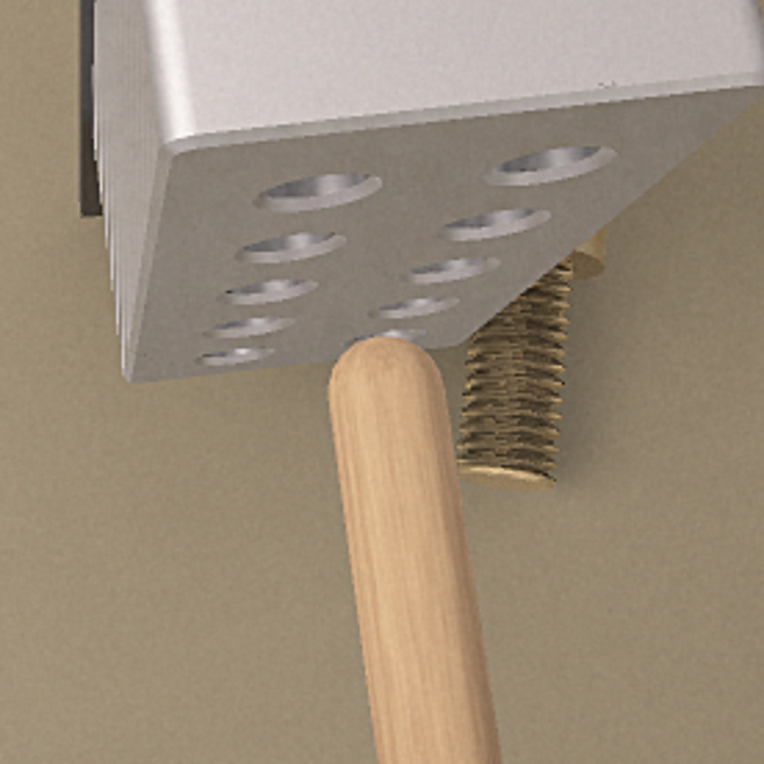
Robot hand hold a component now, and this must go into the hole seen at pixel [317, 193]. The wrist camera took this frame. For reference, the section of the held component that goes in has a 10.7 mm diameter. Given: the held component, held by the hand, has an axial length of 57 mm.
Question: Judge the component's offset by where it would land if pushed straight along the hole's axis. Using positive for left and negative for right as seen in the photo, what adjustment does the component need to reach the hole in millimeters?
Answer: +3.5 mm

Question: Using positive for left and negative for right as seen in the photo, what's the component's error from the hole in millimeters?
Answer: -3.5 mm

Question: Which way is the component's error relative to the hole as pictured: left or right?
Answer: Right

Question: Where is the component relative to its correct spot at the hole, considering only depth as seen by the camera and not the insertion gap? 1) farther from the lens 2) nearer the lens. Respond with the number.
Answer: 2

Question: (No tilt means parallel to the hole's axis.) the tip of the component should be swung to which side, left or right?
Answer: left

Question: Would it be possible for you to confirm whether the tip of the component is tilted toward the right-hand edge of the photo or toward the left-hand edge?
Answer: It is tilted toward the right-hand edge.
